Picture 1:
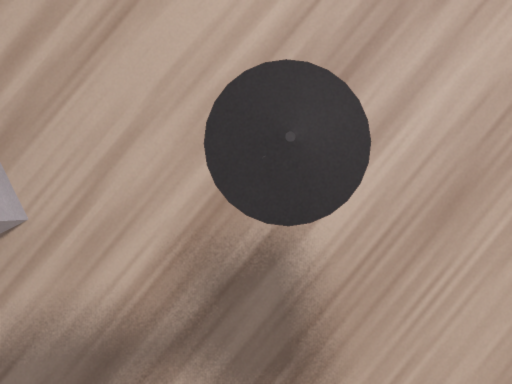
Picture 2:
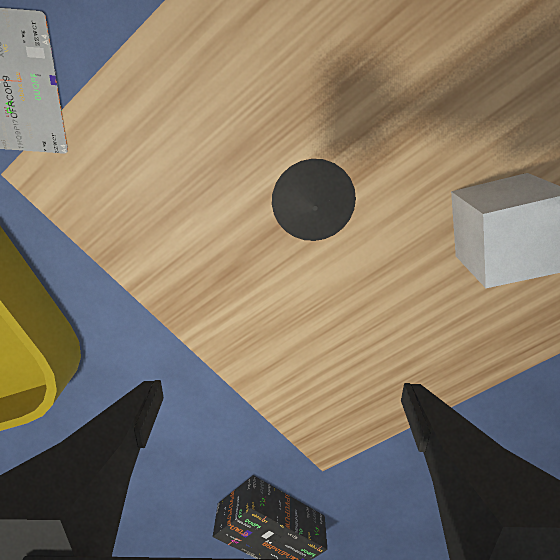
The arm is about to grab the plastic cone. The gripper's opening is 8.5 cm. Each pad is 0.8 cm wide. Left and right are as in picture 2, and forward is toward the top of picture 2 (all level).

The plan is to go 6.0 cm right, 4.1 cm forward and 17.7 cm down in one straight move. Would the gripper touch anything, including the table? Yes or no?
No
